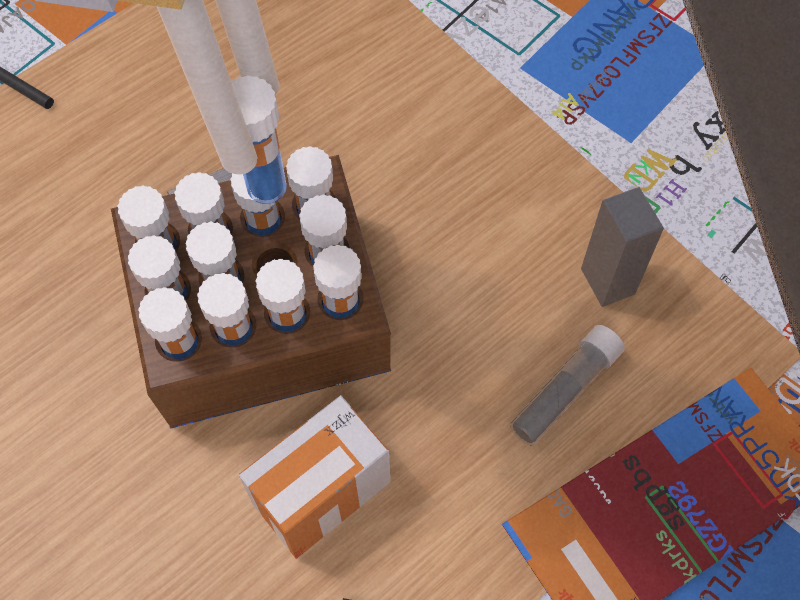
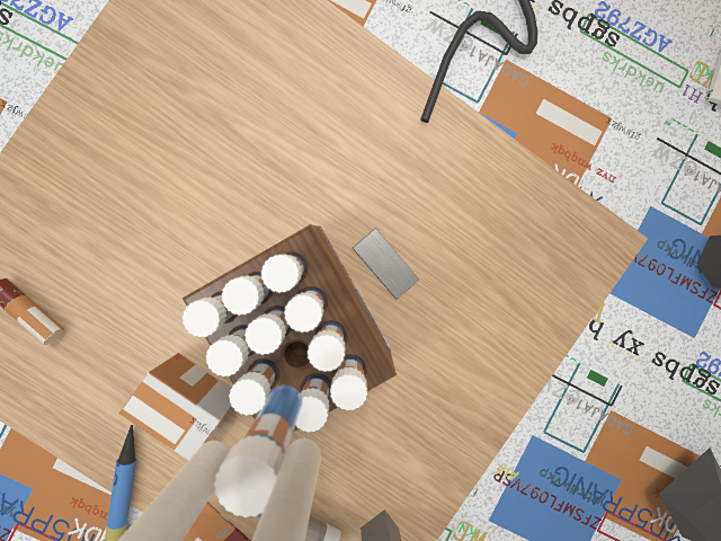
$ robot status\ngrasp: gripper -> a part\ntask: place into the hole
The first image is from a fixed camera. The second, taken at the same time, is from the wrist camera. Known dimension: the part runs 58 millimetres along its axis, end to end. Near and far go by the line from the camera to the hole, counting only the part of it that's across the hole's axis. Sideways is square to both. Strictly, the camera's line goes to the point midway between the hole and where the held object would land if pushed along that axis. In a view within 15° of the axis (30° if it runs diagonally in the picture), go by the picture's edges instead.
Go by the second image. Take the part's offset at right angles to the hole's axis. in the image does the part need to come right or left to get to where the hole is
left
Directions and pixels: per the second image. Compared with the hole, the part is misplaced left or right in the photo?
Right
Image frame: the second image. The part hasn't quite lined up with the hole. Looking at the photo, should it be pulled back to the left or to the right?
It should be pulled back to the left.
